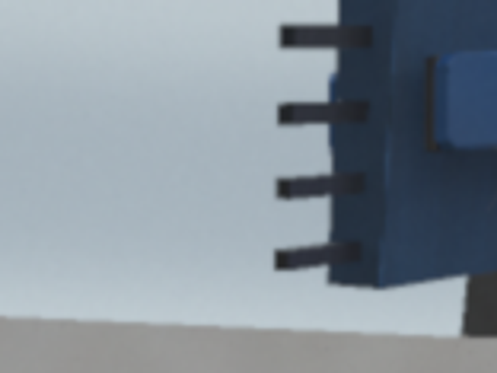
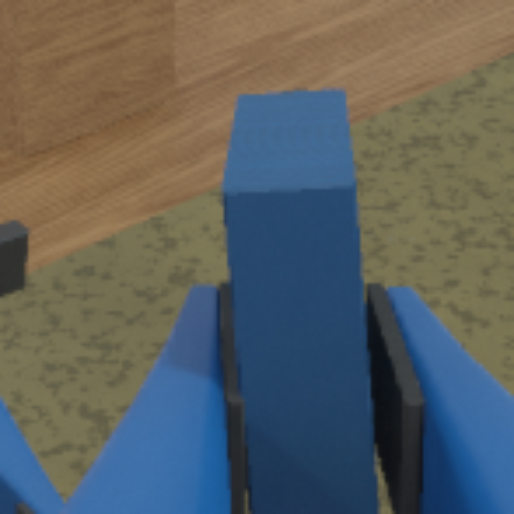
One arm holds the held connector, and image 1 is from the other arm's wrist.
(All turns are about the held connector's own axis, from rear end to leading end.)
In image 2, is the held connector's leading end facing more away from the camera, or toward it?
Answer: Away
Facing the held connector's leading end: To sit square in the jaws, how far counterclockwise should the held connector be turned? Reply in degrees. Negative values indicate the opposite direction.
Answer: 5.1
